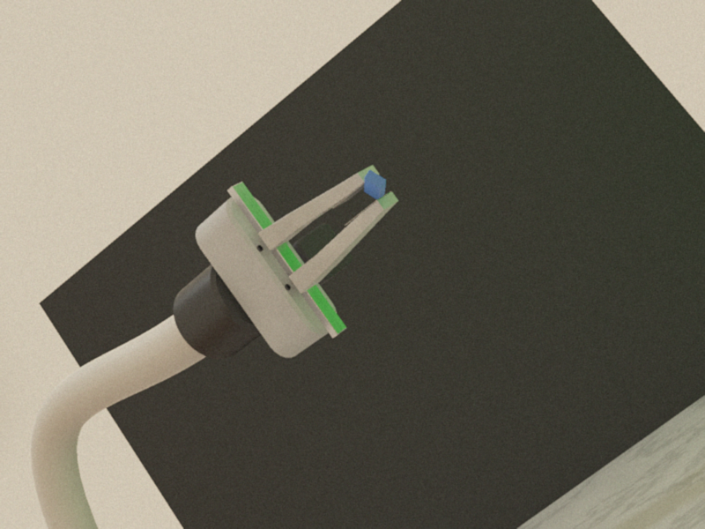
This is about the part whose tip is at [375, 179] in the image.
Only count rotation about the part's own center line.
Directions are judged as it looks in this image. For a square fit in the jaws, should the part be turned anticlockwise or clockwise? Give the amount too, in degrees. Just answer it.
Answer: 21.1 degrees clockwise
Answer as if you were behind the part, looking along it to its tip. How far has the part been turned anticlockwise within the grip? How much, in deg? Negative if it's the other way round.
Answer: -21.1
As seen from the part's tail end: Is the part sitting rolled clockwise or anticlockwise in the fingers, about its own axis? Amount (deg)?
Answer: 21.1 degrees clockwise
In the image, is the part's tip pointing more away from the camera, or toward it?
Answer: Toward
